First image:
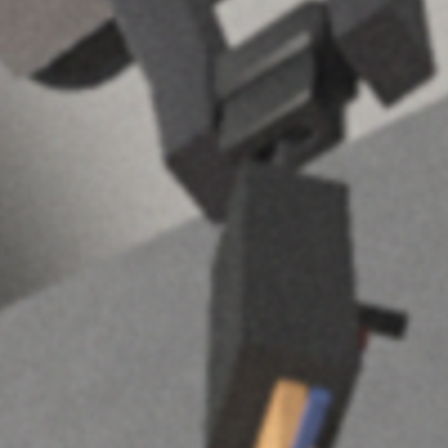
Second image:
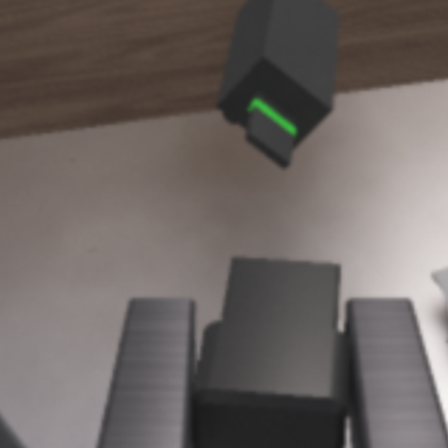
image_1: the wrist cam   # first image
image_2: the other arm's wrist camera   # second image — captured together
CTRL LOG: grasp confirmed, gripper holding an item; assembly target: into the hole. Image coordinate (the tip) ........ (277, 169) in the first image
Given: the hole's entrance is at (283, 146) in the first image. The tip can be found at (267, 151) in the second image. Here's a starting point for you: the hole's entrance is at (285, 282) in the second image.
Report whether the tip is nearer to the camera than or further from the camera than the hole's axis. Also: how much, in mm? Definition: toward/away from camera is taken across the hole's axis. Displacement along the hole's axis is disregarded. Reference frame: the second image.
Nearer, 4.8 mm
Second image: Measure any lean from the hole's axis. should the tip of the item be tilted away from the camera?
yes
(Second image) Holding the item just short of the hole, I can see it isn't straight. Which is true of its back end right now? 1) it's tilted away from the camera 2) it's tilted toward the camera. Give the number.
1
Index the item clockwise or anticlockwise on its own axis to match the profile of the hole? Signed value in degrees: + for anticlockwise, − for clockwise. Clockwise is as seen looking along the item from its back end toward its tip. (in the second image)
-39
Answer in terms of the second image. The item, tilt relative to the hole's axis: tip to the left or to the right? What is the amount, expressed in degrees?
0°
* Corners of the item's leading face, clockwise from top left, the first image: (280, 138), (293, 141), (275, 199), (262, 196)
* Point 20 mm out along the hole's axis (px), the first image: (277, 234)
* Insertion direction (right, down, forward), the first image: [0.03, -0.48, 0.88]
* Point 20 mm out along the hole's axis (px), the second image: (298, 182)
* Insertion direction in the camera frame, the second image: [-0.11, 0.48, -0.87]
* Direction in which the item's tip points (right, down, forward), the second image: [-0.09, 0.44, -0.90]
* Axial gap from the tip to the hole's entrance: 18.5 mm
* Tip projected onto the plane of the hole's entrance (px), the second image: (253, 243)
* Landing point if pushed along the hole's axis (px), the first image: (283, 90)
